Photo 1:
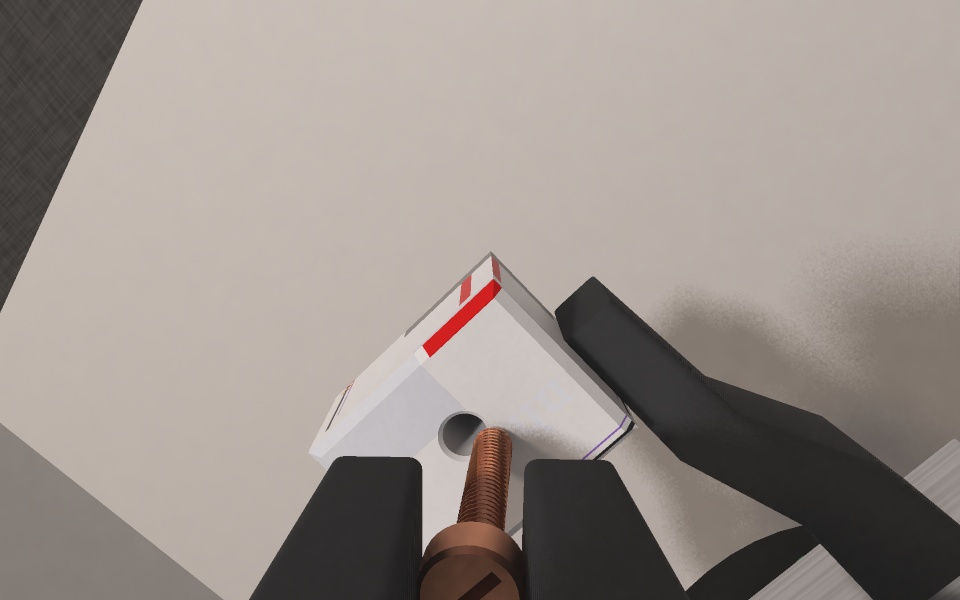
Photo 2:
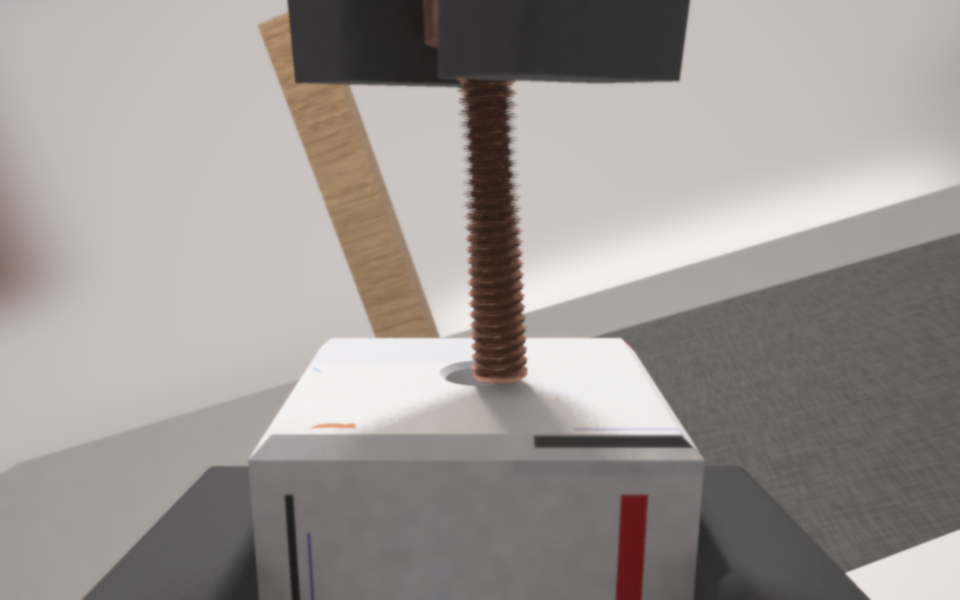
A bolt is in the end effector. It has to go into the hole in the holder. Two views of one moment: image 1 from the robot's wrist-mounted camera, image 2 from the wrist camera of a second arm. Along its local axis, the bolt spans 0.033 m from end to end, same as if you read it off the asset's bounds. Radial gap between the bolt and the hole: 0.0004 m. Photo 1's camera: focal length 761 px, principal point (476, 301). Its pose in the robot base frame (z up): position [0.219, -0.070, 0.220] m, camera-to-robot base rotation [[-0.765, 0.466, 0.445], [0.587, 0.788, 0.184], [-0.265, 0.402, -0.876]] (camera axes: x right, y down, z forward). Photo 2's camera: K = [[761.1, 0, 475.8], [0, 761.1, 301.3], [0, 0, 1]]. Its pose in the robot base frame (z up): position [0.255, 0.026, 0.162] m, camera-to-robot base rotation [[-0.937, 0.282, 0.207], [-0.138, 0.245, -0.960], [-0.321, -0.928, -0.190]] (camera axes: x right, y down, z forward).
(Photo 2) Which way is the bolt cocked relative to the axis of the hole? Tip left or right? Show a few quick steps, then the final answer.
Tip at (500, 376)
20 mm back along its center line: (489, 142)
If it were straight, that would be at (502, 142)
The difference has a component of 12.9 px left
At about 12.27 px/mm, that's 12.9 / 12.27 = 1.1 mm
Its rear end leans asin(1.1 / 20) = 3° that way, so its tip points right
Answer: right
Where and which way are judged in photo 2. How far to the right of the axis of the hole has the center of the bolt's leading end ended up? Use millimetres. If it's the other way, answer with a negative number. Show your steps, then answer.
Tip at (500, 376), hole at (477, 372)
Gap along the axis ≈ 0.7 mm
Pushed straight in, it lands at (500, 384)
Its miss has a component of 23.0 px right
Scale that way ≈ 11.19 px/mm
Offset = 23.0 / 11.19 = 2.1 mm
Answer: 2.1
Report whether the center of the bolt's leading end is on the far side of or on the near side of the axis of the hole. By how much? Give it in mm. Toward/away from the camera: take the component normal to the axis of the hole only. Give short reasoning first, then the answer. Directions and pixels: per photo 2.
Photo 2: tip at (500, 376), hole at (477, 372)
Photo 1: tip at (493, 444), hole at (465, 436)
Let g be the gap along the axis, d the offset away from photo 2's camera, and s the offset to the right in photo 2
s ≈ 2.1 mm
In photo 2 it looks -0.3 mm out along the axis: 0.94 g + 0.34 d - 0.01 s = -0.3
In photo 1 it looks 0.9 mm out along the axis: 0.4 g - 0.65 d - 0.65 s = 0.9
Solving: g = 0.8 mm, d = -3.0 mm
Answer: near side, 3.0 mm
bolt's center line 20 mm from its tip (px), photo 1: (480, 524)
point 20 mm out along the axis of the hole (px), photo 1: (461, 515)
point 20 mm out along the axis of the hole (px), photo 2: (477, 149)
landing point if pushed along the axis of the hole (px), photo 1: (493, 442)
